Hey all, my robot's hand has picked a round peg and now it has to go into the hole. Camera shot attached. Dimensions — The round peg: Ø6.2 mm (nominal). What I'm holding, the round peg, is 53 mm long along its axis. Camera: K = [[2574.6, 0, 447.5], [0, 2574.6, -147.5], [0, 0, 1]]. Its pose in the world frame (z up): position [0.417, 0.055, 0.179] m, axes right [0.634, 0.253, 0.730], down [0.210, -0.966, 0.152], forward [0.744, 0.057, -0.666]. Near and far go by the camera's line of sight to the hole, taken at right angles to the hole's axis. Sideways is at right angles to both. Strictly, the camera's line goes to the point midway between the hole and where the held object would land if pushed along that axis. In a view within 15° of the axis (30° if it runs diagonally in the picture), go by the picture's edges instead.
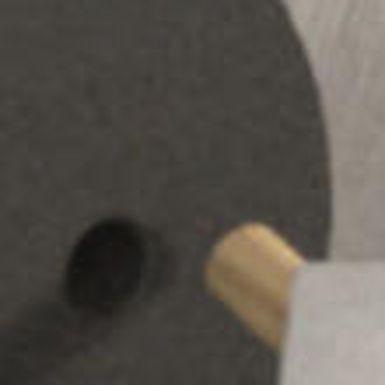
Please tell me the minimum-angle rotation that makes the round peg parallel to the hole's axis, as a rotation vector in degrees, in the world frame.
[-13, 6, 0]
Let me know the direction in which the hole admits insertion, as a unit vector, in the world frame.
[0.00, 0.00, -1.00]
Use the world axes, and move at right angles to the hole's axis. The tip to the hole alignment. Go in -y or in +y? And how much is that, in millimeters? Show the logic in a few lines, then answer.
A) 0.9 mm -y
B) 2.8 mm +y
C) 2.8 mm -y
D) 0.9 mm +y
Move down in the image ≈ 4.0 mm, along [-0.17, -0.98, 0.00]
Move away from the camera ≈ -6.3 mm, along [0.98, -0.17, 0.00]
y: 4.0 × -0.98 + -6.3 × -0.17 = -2.8 mm
Answer: C
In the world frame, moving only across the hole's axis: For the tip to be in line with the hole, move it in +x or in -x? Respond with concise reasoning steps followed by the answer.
Move down in the image ≈ 4.0 mm, along [-0.17, -0.98, 0.00]
Move away from the camera ≈ -6.3 mm, along [0.98, -0.17, 0.00]
x: 4.0 × -0.17 + -6.3 × 0.98 = -6.9 mm
Answer: -x
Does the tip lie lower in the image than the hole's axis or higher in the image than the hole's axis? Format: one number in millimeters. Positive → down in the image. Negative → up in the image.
-4.0
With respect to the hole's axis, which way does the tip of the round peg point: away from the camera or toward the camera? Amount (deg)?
Away, 4°
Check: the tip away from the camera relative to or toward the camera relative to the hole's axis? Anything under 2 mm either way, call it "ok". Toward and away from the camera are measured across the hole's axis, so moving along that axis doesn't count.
Away
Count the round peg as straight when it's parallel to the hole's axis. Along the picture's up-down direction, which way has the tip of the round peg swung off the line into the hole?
Upward
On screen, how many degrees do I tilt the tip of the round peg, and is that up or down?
14°, down
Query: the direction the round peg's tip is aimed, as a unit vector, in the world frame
[0.11, 0.23, -0.97]
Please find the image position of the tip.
(242, 263)
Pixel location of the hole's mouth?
(108, 271)
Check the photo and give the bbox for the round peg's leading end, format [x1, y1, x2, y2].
[206, 225, 278, 301]
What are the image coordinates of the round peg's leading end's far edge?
(270, 275)
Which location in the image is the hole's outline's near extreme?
(73, 257)
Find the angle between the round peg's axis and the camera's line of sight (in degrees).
44°
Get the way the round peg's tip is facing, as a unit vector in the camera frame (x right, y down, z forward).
[-0.58, -0.35, 0.74]
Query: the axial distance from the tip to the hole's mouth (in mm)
6.2 mm
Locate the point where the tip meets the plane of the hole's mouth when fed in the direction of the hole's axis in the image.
(186, 242)
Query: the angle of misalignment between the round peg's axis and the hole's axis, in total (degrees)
15°
